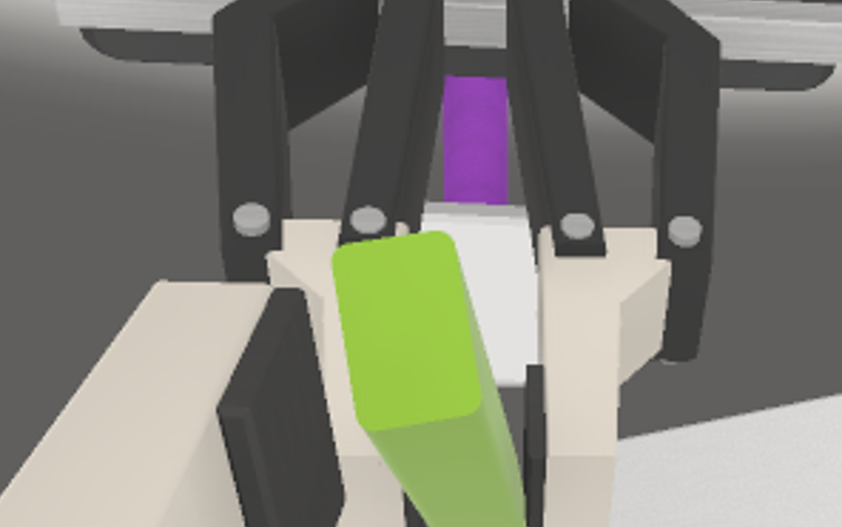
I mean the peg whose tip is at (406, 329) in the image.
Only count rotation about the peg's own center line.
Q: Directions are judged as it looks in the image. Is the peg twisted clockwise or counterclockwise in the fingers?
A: Counterclockwise

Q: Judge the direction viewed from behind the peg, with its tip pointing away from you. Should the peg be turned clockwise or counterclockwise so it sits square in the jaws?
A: Counterclockwise
